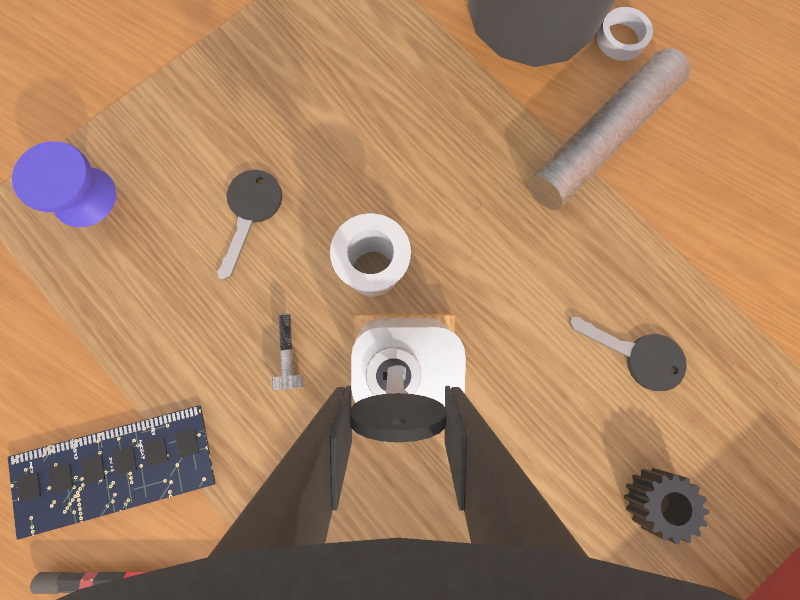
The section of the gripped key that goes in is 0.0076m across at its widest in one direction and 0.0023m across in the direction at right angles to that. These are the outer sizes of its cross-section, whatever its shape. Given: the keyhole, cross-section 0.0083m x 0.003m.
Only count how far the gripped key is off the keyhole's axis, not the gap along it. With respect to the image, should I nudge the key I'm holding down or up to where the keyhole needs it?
down

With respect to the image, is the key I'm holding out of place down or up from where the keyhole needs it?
up

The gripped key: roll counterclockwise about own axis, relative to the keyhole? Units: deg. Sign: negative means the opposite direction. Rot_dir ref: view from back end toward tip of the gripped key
0

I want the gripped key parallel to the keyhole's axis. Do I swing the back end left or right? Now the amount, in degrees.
1° right

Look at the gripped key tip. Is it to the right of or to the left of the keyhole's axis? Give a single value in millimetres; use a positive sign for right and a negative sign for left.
1.6

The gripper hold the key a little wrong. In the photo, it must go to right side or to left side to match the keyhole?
Left side

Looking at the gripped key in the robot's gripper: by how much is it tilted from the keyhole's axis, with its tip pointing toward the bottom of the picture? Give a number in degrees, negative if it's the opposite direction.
-5

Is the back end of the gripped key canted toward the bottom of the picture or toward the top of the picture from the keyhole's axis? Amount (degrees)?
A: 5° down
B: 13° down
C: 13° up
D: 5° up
A

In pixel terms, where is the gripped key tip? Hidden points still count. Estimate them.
[398, 368]

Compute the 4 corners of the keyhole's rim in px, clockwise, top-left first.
[382, 372], [404, 372], [404, 379], [382, 379]

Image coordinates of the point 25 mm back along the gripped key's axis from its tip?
[398, 390]

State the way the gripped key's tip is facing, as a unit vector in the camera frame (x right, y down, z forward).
[0.00, -0.15, 0.99]

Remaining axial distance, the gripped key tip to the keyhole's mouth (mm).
Hard to tell from nearly end-on: roughly 0 to 10 mm. A look from the side would help.

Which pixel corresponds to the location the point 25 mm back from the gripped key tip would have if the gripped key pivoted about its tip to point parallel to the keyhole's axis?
[400, 384]

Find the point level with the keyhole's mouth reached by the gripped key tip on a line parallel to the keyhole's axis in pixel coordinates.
[397, 366]
